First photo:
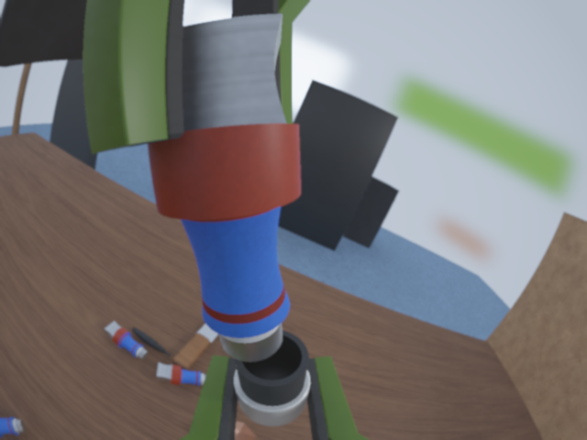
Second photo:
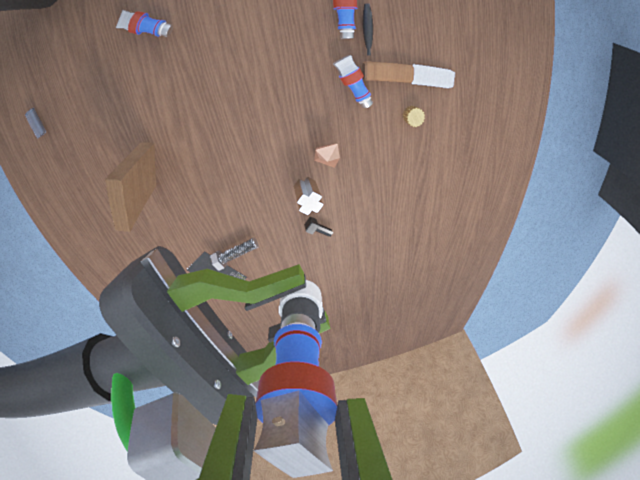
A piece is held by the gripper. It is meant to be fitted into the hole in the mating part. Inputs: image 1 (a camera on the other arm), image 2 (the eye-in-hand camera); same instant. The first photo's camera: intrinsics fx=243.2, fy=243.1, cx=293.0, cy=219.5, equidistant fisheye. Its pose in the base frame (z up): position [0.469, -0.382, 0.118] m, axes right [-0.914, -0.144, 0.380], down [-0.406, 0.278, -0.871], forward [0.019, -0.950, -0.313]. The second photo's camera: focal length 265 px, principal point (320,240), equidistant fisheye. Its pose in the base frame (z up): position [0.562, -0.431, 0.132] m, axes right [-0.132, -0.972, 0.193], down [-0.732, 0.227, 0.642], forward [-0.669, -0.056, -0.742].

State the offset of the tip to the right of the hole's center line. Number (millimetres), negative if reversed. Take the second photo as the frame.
-1
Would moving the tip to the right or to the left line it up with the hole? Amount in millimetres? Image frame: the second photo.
right, 1 mm
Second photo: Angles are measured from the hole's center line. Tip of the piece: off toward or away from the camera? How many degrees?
Away, 6°
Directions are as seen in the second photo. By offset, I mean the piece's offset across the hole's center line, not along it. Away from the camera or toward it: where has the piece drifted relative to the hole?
Toward it
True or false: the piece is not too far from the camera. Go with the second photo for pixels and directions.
True
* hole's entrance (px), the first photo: (271,355)
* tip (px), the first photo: (252,339)
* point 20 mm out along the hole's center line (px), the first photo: (271,291)
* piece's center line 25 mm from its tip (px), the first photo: (234,240)
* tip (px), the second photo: (298,326)
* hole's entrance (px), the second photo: (300,327)
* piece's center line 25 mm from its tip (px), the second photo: (297,369)
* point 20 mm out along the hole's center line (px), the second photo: (299,362)
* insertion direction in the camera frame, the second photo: [-0.05, -0.39, 0.92]
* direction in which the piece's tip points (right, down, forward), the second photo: [-0.05, -0.30, 0.95]
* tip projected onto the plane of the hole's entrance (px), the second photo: (298,319)
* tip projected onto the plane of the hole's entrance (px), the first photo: (253,350)
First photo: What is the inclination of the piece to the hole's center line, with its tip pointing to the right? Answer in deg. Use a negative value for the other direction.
+5
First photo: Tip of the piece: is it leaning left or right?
Right.
